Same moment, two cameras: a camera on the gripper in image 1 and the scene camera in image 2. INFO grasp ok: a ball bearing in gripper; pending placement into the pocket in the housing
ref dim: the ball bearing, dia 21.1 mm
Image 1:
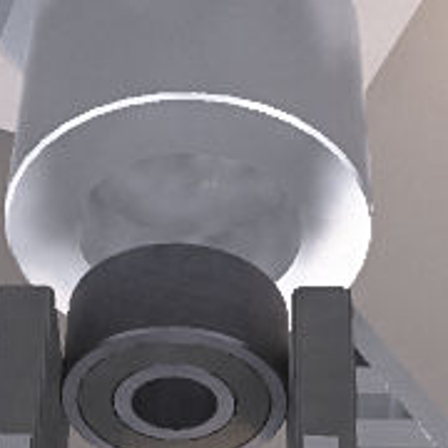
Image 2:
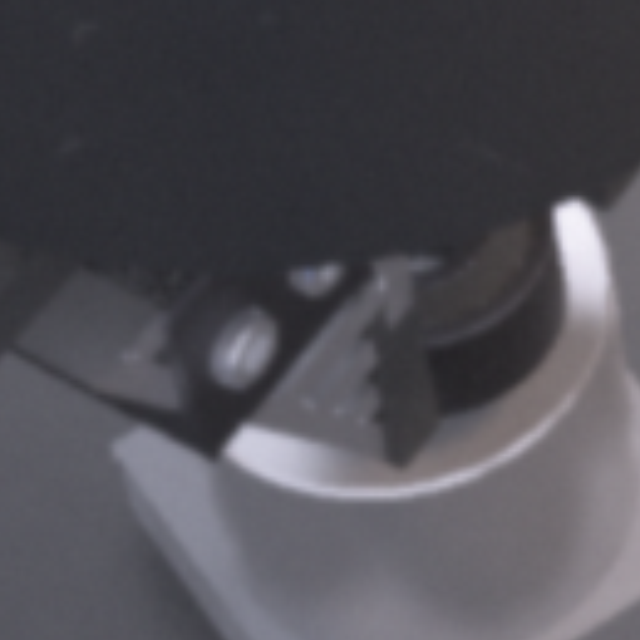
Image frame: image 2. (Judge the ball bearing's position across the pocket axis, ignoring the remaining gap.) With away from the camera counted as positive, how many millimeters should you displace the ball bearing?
4.8 mm
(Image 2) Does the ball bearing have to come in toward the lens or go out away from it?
out
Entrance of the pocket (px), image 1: (189, 235)
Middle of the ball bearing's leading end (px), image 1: (178, 318)
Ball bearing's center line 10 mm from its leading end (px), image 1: (174, 401)
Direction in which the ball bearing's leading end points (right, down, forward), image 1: [0.01, -0.75, 0.66]
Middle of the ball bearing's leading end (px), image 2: (429, 301)
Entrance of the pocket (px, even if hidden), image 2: (386, 300)
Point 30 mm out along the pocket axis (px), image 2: (331, 68)
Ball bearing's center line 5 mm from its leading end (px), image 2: (421, 264)
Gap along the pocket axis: 5.6 mm
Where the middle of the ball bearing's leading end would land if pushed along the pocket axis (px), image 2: (438, 341)
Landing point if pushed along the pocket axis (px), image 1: (179, 275)
